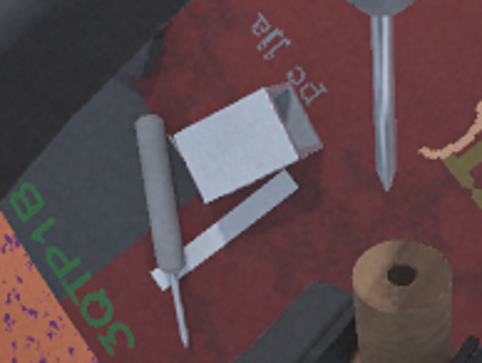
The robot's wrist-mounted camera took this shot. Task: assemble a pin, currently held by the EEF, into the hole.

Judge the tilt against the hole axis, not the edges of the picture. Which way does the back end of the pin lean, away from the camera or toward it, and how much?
Away from the camera, 7 degrees.

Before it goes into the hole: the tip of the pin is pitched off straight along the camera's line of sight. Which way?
Toward the lens

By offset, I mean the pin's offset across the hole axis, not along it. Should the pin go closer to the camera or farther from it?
Closer

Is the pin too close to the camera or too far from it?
Too far

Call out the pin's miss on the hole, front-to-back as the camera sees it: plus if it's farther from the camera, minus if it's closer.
+4.7 mm

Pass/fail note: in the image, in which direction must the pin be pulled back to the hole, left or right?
Right
